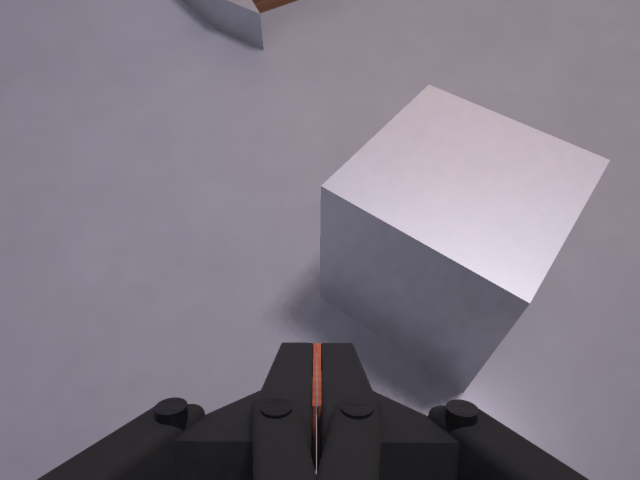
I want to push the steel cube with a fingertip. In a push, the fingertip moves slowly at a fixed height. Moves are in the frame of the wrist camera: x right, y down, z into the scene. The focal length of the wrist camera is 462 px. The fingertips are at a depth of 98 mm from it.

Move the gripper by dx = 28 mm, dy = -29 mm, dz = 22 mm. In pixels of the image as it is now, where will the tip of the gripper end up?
(424, 251)

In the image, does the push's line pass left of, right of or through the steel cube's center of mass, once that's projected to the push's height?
Through it

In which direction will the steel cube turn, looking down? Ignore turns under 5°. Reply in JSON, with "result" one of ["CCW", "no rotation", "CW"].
{"result": "no rotation"}

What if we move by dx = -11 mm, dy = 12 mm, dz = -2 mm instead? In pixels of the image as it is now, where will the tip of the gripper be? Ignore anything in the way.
(266, 452)

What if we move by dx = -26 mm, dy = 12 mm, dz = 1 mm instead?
(192, 449)

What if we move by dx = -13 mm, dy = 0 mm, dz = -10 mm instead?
(246, 409)
